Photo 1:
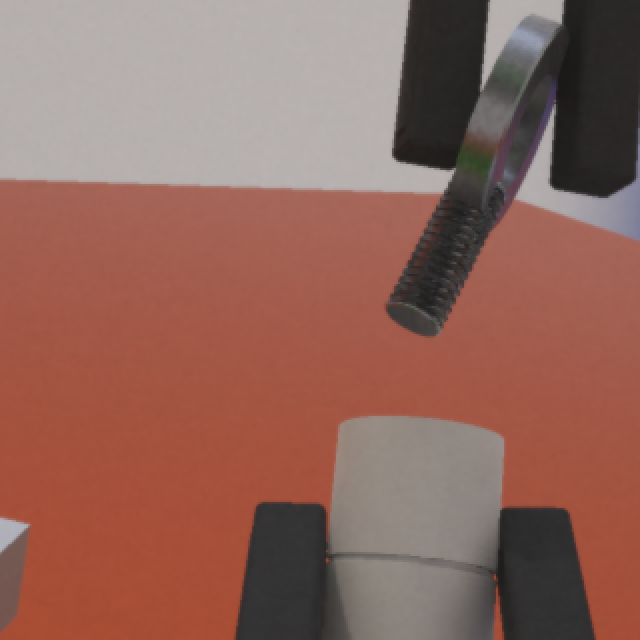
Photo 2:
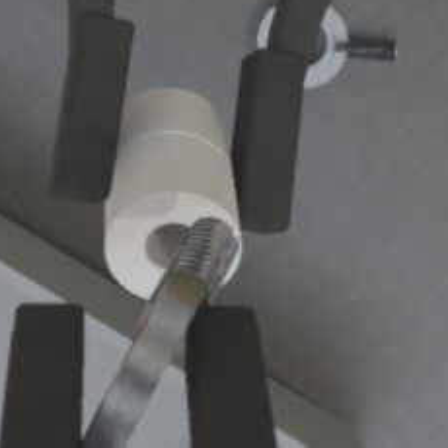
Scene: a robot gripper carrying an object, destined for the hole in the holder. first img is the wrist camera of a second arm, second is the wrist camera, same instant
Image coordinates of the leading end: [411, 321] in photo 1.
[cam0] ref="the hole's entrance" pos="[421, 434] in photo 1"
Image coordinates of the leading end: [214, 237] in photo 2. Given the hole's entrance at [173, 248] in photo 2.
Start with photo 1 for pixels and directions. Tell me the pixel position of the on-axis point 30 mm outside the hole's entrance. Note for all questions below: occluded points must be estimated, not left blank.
[443, 149]
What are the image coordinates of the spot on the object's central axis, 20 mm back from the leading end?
[496, 153]
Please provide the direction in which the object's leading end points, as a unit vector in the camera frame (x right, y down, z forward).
[-0.44, 0.78, -0.45]
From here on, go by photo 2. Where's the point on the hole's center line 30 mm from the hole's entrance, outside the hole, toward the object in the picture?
[184, 438]
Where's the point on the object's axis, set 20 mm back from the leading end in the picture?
[151, 355]
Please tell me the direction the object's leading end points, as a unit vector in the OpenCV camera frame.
[0.37, -0.38, 0.85]
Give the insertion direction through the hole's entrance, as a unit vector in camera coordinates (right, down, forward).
[0.00, -0.41, 0.91]
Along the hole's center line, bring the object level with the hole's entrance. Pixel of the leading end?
[210, 191]
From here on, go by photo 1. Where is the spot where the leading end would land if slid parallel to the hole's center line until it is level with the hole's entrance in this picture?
[403, 413]
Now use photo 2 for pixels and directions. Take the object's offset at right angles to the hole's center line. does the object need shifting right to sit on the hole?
no
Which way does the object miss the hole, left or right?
right
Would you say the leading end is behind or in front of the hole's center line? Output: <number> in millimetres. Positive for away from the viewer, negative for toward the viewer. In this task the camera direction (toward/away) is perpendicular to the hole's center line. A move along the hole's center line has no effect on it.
-7.7
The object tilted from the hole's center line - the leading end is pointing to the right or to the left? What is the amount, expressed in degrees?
22° right
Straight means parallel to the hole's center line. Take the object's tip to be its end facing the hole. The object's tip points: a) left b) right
b
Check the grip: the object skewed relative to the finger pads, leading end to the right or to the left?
right
